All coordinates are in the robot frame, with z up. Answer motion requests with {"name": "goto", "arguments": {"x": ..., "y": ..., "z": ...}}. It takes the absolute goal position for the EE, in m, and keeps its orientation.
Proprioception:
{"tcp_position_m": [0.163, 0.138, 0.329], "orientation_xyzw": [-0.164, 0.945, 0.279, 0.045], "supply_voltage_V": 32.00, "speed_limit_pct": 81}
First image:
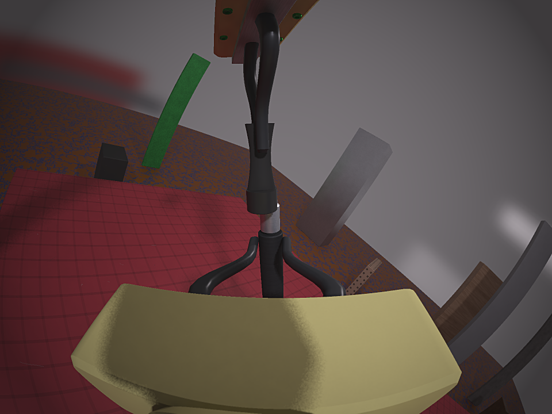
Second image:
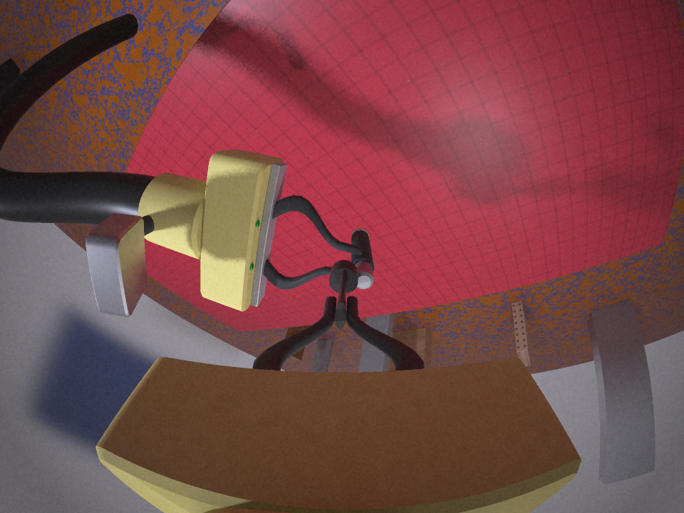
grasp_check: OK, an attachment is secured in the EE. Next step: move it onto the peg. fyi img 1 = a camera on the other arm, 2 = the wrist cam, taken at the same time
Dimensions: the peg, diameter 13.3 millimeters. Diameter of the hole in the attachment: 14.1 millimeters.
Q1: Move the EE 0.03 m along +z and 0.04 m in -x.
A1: {"name": "goto", "arguments": {"x": 0.123, "y": 0.138, "z": 0.359}}
